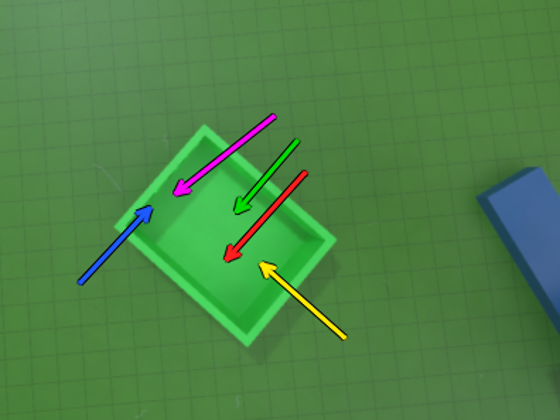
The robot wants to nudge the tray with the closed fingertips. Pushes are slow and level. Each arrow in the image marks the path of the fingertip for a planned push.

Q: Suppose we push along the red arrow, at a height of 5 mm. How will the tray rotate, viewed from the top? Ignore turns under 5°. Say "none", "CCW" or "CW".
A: CW
